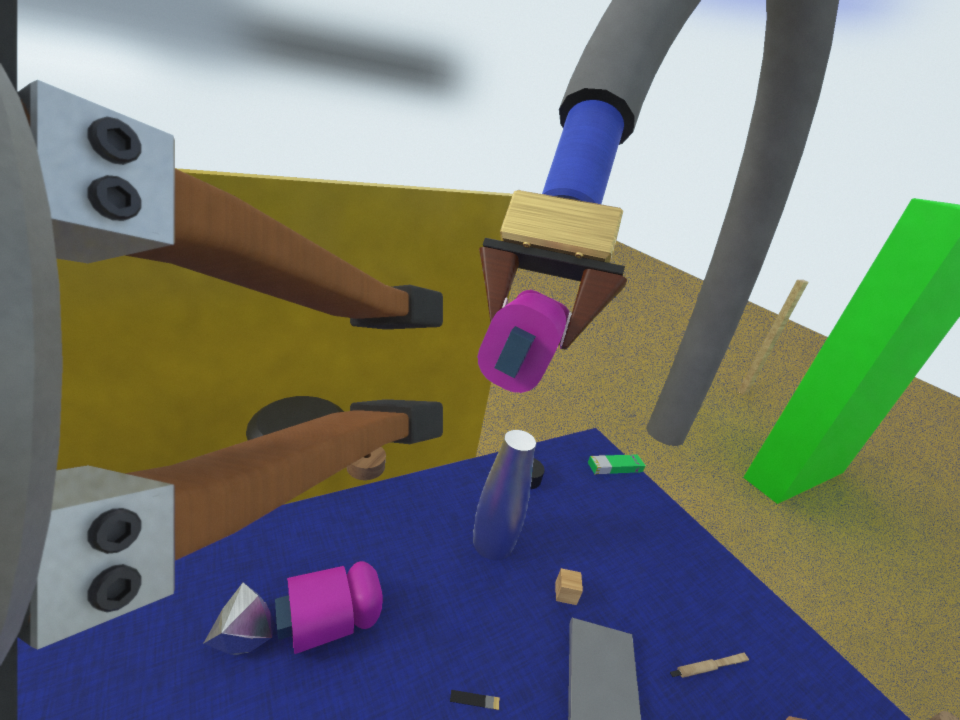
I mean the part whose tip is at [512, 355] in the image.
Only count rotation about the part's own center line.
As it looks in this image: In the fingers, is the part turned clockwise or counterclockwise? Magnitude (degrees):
Clockwise, 13 degrees

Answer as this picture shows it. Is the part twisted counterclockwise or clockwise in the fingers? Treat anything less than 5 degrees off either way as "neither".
Clockwise

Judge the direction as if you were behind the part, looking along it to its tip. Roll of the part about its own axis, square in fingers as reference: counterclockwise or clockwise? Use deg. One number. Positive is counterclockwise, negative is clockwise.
13
